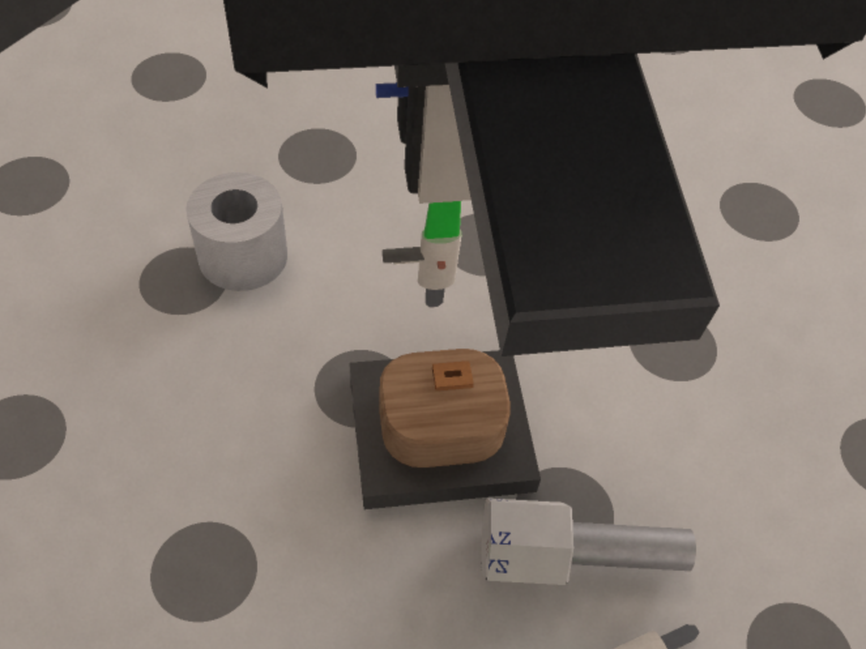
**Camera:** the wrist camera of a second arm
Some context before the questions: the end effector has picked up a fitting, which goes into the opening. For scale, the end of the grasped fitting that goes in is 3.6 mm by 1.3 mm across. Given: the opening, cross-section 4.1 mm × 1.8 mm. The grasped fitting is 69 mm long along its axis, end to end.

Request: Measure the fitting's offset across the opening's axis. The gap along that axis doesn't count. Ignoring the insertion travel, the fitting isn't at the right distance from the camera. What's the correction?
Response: Move it farther from the camera.
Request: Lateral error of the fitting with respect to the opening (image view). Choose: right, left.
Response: Left
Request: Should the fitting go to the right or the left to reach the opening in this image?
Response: The right
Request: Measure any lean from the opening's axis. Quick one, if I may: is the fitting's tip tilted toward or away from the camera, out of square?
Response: Away
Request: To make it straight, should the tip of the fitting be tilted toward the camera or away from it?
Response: The tip should be tilted 4° toward the camera.
